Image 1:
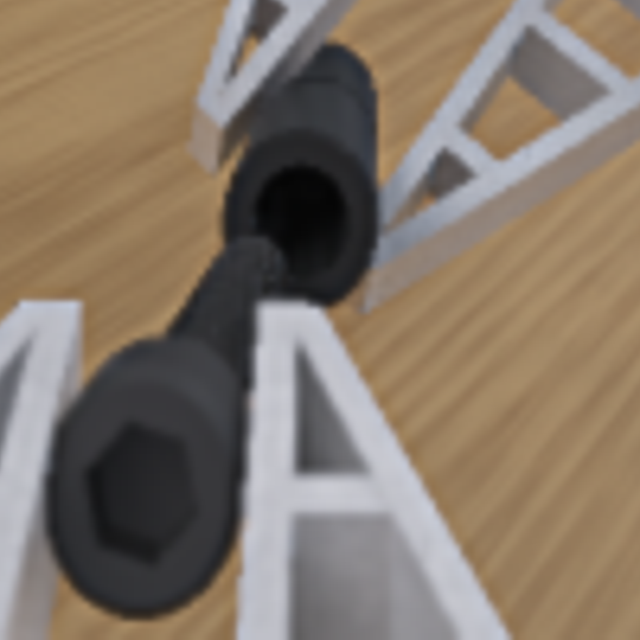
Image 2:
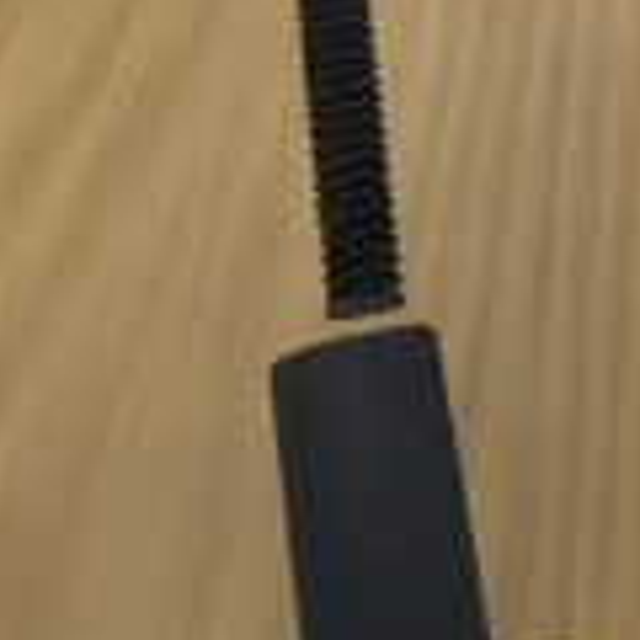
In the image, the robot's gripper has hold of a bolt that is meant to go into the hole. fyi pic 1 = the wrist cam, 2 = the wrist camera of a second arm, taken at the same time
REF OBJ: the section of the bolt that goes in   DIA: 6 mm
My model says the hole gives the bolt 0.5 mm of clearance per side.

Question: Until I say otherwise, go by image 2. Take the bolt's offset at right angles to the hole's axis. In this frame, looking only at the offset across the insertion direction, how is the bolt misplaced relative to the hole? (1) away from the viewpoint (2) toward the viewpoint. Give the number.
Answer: 1
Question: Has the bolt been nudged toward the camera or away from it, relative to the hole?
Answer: Away from it
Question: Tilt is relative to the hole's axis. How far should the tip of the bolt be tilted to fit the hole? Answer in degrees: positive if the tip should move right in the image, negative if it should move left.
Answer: +2.9°
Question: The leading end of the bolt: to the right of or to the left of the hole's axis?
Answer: Right
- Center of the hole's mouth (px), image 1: (300, 221)
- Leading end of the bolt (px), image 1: (248, 286)
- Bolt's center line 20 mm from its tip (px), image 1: (211, 358)
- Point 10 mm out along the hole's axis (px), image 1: (294, 253)
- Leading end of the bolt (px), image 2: (366, 312)
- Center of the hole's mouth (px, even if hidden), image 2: (352, 344)
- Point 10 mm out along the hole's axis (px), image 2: (329, 191)
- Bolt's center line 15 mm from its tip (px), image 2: (343, 99)
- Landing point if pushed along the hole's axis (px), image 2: (371, 347)
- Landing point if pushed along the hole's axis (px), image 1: (251, 278)
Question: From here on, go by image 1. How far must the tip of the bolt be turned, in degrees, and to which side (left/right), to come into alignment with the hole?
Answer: 2.4 degrees, left
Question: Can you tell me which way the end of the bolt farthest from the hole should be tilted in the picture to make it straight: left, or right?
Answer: Right
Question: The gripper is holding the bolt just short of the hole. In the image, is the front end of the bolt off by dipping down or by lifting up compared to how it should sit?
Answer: down
